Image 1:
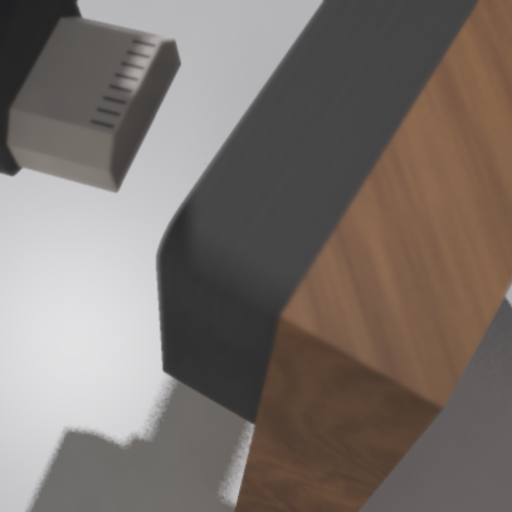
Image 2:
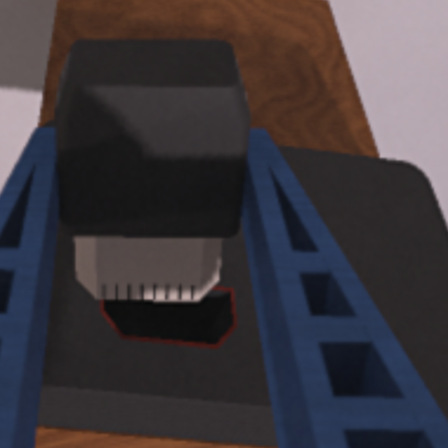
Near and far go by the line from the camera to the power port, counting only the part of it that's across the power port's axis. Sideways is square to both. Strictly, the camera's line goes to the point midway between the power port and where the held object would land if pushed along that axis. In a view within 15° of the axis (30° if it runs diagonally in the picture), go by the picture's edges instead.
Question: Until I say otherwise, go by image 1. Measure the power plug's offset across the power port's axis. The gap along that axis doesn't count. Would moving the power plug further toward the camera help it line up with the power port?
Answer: No
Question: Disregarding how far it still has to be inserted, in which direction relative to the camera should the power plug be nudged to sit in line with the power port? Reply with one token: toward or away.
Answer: away
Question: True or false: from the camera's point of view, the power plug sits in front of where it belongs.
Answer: True
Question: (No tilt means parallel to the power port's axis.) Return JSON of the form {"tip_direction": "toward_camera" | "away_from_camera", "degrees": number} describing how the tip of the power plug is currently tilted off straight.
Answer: {"tip_direction": "toward_camera", "degrees": 5}
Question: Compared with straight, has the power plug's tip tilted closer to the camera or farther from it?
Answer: Closer to the camera.
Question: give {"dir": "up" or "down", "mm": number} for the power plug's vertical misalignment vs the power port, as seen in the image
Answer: {"dir": "down", "mm": 5.3}
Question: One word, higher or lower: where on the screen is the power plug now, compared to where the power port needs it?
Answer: lower
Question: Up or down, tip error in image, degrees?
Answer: Up 14°
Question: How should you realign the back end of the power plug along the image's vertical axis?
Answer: Tilt it up
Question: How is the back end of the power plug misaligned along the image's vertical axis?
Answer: Tilted down
